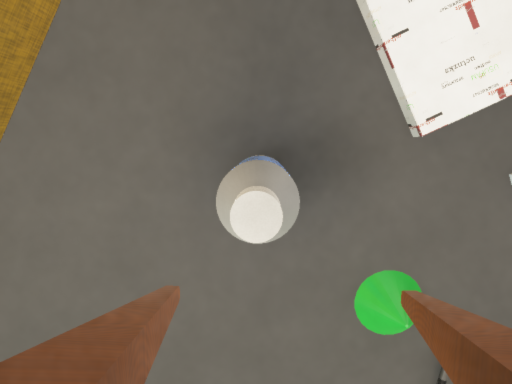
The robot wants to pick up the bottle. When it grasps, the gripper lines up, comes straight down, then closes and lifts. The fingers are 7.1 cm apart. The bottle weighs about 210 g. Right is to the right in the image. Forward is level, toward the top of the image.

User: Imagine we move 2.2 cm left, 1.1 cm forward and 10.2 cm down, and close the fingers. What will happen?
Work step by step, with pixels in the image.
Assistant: Open fingertips: (182, 205) and (300, 207)
Their height above the table: 12.9 cm
Way in: clear.
The fingers overlap it by 2.6 cm from their tips.
Width at the pads: 3.1 cm
Once gripped, the pads press on it about 15° from head-on.
Weight: about 210 g
Center of mass: (258, 193), 0.1 cm horizontally from the middle of where it's gripped
The pads can hold that.
Answer: It's held firmly, and lifts cleanly.
